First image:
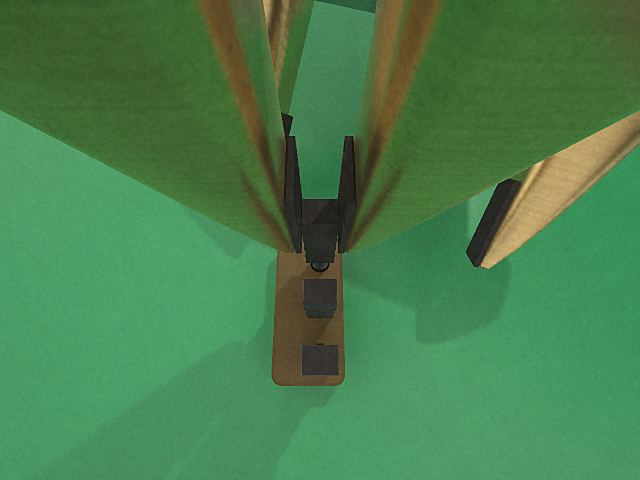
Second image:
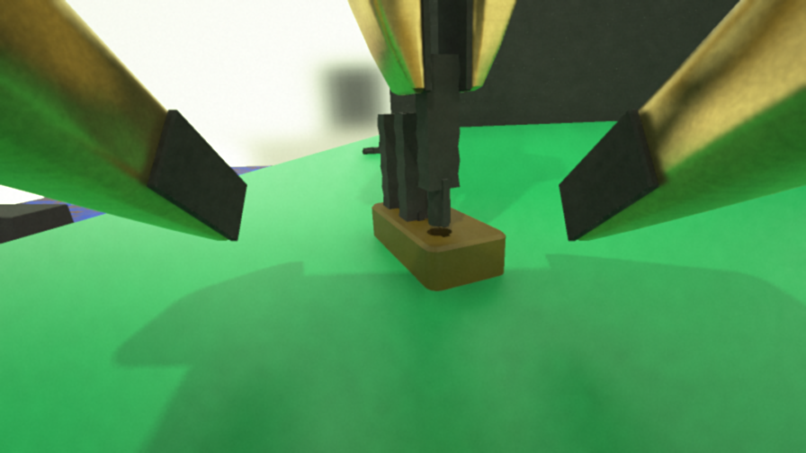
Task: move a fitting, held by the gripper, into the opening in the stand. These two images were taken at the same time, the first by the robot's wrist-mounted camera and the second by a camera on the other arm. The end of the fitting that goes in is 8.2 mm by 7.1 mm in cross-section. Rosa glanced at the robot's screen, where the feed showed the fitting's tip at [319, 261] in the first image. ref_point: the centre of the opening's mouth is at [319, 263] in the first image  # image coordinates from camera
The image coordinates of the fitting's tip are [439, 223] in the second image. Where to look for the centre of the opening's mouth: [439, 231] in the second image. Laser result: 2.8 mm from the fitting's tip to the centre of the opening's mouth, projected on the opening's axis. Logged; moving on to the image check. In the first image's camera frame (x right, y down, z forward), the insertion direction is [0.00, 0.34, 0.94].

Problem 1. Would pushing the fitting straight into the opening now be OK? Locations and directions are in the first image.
Yes. It's lined up and straight, so slide it straight in.
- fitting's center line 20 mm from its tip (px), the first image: [319, 245]
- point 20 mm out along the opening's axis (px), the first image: [319, 248]
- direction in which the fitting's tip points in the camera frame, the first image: [0.00, 0.34, 0.94]
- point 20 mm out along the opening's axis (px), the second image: [438, 169]
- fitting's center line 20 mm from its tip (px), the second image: [438, 159]
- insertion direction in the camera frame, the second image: [0.05, 0.95, 0.32]
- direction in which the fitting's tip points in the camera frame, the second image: [0.05, 0.95, 0.32]
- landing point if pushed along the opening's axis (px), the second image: [439, 231]
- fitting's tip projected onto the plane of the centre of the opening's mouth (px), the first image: [319, 263]
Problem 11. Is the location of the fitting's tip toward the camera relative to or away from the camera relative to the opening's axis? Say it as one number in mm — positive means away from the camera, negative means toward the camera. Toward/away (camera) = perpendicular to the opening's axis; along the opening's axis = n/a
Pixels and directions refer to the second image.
0.0
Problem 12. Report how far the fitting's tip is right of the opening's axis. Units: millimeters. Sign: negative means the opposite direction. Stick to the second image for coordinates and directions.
0.0
